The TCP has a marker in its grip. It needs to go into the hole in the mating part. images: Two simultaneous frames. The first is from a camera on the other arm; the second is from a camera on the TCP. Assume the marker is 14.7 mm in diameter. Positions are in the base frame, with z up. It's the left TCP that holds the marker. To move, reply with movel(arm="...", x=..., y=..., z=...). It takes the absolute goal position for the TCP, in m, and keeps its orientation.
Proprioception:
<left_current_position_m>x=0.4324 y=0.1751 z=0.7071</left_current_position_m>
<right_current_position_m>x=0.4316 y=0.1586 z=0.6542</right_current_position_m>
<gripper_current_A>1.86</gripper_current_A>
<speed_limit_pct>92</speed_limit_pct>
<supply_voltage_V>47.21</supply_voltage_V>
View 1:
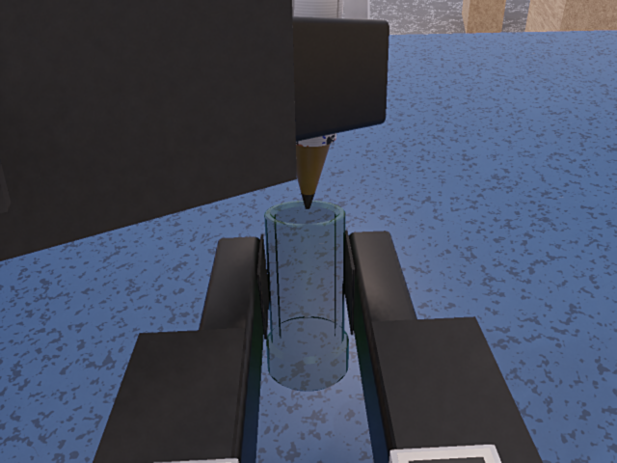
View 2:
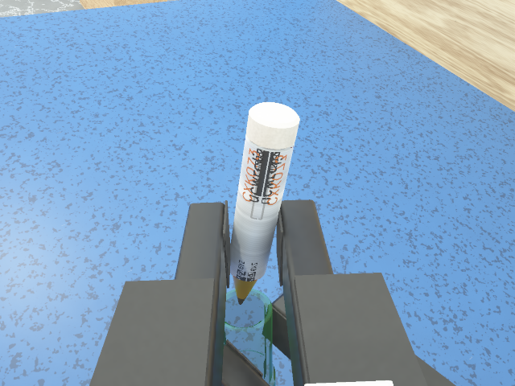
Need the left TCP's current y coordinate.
0.1751
